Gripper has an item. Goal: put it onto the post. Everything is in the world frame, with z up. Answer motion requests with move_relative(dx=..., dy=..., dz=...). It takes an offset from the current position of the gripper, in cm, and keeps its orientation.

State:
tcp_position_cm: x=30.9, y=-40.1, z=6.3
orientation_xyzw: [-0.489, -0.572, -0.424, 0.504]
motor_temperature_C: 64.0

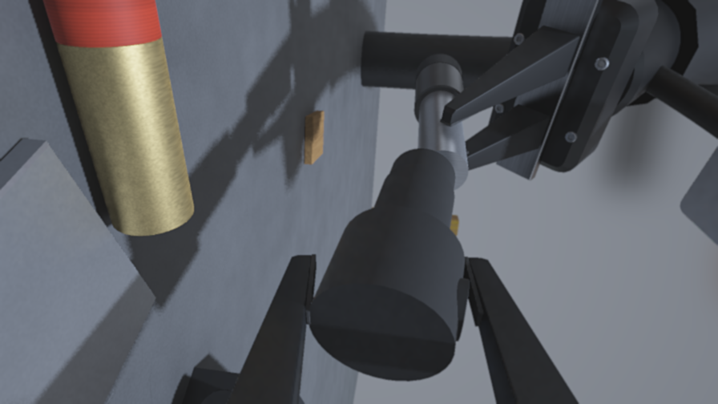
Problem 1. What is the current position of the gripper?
x=30.9, y=-40.1, z=6.3

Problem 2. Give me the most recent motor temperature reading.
64.0 C

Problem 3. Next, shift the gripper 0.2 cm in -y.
move_relative(dx=0.0, dy=-0.2, dz=0.0)
